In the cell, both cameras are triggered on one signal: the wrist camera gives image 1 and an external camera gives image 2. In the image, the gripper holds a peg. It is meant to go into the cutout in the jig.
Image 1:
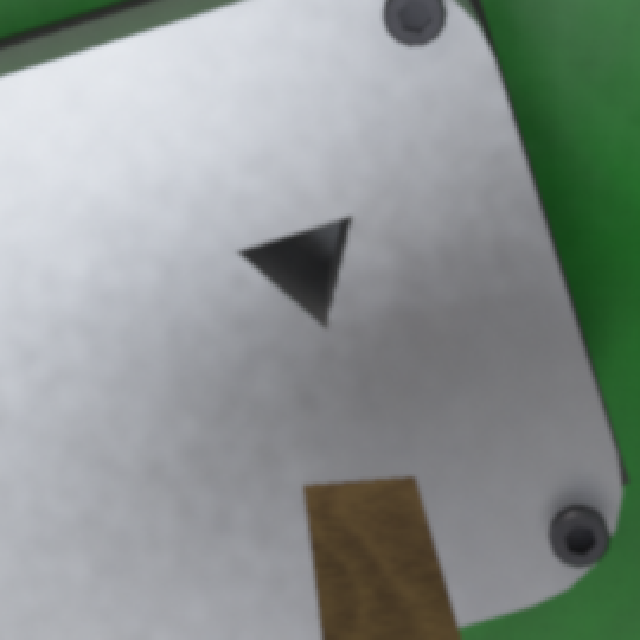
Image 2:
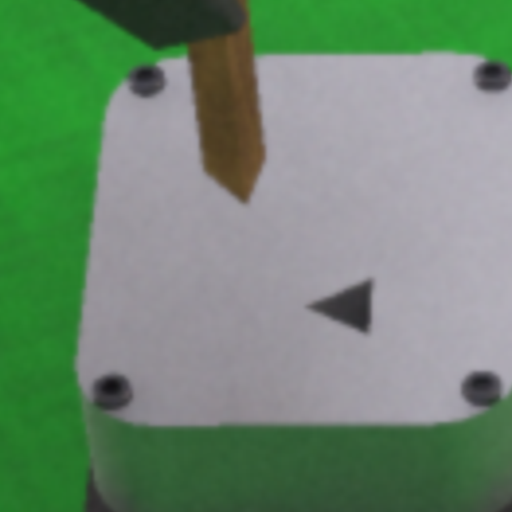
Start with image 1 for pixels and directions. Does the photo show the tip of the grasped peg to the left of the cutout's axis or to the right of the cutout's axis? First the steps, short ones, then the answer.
Tip at [360, 511], cutout at [305, 266]
Gap along the axis ≈ 26.5 mm
Pushed straight in, it lands at [360, 395]
Its miss has a component of 60.1 px to the right
Scale that way ≈ 11.17 px/mm
Offset = 60.1 / 11.17 = 5.4 mm
Final answer: right
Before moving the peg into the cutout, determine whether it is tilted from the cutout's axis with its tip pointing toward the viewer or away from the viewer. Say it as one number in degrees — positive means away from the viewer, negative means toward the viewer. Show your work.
Tip at [360, 511]
20 mm back along its center line: [382, 619]
If it were straight, that would be at [361, 628]
The difference has a component of 9.7 px toward the viewer
At about 13.96 px/mm, that's 9.7 / 13.96 = 0.7 mm
Its back end leans asin(0.7 / 20) = 2° that way, so its tip points away from the viewer
Final answer: 2
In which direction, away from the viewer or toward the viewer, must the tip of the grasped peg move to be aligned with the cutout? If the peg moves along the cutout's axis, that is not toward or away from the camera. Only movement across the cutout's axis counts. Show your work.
Image 1: tip at [360, 511], cutout at [305, 266]
Image 2: tip at [238, 178], cutout at [348, 306]
Let g be the gap along the axis, d the offset away from image 1's camera, and s the offset to the right in image 1
s ≈ 5.4 mm
In image 1 it looks 18.3 mm out along the axis: 0.27 g + 0.96 d - 0.05 s = 18.3
In image 2 it looks 18.3 mm out along the axis: 0.68 g + 0.33 d - 0.66 s = 18.3
Solving: g = 26.4 mm, d = 11.9 mm
Final answer: toward
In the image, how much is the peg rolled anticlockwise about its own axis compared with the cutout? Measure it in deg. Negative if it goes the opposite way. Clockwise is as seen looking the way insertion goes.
-15
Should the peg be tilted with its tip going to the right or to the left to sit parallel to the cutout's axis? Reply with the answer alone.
right
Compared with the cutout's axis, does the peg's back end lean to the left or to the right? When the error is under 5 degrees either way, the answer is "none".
none
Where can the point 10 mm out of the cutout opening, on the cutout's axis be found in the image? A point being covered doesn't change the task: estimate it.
[302, 298]
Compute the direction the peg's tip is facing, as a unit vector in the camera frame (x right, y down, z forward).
[-0.07, -0.14, 0.99]
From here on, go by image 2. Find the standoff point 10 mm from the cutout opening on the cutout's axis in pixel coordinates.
[344, 256]
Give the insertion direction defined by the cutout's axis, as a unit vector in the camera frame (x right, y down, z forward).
[0.04, 0.67, 0.74]
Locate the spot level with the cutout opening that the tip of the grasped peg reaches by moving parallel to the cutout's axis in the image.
[254, 312]
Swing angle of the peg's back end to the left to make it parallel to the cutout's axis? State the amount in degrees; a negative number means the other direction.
0
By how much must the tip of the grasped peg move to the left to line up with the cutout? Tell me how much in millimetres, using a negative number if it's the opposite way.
-13.0
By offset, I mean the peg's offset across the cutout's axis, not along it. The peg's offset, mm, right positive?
-13.0 mm
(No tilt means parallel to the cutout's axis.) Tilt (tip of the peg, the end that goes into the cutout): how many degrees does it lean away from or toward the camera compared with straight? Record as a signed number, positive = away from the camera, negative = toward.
4°
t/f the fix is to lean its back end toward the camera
false
